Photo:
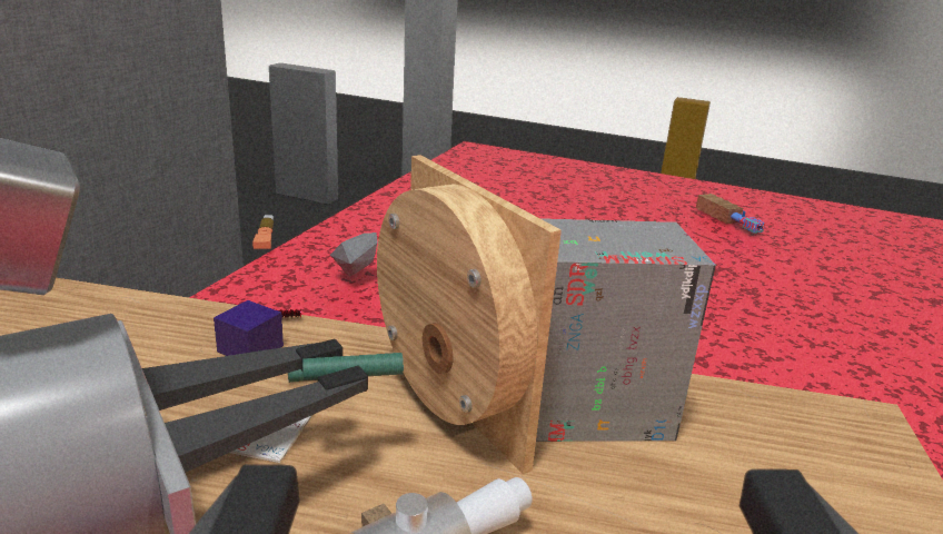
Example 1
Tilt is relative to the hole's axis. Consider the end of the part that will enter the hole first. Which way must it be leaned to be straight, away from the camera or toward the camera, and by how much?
Away from the camera, 17°
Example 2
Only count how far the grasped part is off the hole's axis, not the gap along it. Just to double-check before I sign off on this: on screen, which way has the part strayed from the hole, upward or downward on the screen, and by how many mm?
Downward, 1.8 mm
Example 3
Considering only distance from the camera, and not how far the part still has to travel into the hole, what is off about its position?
It is too close to the camera
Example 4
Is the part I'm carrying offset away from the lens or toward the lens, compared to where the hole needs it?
It's offset toward the lens.
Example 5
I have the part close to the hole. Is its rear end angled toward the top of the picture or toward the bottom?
Top
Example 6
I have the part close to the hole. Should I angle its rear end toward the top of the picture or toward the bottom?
Bottom
